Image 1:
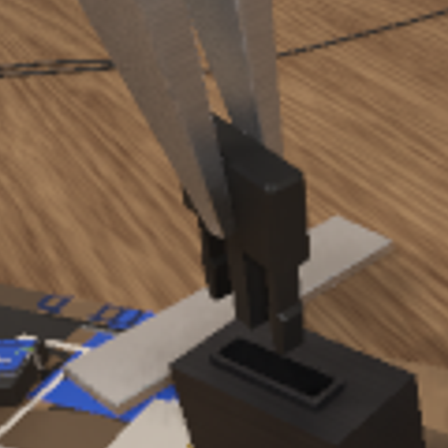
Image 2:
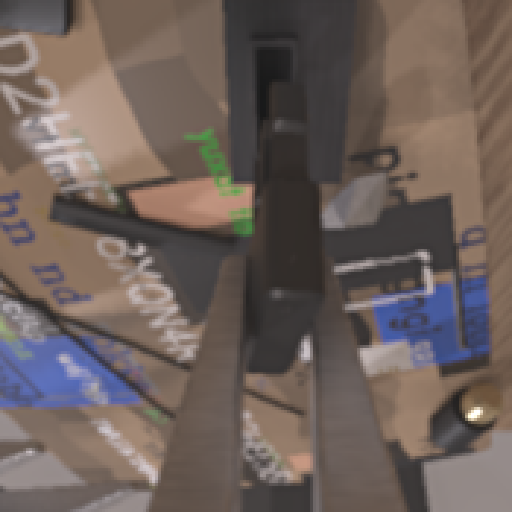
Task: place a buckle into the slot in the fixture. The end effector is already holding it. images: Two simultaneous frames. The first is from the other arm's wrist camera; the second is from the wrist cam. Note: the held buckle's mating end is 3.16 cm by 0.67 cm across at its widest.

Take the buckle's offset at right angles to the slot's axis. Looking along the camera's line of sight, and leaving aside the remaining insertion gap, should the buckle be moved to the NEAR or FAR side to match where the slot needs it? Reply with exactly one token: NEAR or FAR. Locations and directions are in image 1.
NEAR

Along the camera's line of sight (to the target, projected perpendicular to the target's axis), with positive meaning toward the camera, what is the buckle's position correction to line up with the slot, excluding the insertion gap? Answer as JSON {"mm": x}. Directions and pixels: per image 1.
{"mm": 3.4}

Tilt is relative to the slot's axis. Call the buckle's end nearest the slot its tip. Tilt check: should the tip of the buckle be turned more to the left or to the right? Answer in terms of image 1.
right

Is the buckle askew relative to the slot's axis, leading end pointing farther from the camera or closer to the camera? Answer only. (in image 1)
farther

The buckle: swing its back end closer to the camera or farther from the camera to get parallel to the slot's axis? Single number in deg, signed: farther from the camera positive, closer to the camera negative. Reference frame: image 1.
7

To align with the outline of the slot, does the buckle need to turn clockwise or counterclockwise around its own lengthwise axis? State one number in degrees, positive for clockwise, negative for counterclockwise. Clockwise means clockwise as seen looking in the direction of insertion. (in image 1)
-9

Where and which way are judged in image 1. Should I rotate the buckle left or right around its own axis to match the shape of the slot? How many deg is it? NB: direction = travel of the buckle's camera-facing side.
right, 9°

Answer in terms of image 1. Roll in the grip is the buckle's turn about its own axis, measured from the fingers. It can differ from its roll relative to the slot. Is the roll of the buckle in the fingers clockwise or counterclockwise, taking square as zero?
clockwise

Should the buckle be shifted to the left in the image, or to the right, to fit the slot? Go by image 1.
It should be shifted to the right.

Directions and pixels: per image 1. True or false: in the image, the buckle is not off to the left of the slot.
False

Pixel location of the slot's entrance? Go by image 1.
(274, 366)

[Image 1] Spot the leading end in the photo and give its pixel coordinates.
(255, 318)

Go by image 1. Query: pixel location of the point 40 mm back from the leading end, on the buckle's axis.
(239, 175)

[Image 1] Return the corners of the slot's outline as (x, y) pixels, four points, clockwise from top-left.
(214, 353), (238, 336), (337, 379), (314, 398)

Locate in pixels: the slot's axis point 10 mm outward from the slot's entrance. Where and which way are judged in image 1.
(267, 332)

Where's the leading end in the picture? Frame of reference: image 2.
(277, 129)

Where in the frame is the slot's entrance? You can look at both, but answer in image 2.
(274, 106)

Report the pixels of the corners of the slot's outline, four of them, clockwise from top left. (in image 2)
(255, 46), (292, 46), (290, 158), (257, 158)

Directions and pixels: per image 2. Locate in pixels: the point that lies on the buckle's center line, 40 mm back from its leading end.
(278, 302)

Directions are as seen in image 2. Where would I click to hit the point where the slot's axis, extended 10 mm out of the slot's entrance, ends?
(274, 135)

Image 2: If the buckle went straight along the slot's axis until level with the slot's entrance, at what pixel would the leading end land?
(276, 92)

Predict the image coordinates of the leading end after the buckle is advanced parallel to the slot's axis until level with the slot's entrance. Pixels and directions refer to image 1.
(265, 359)
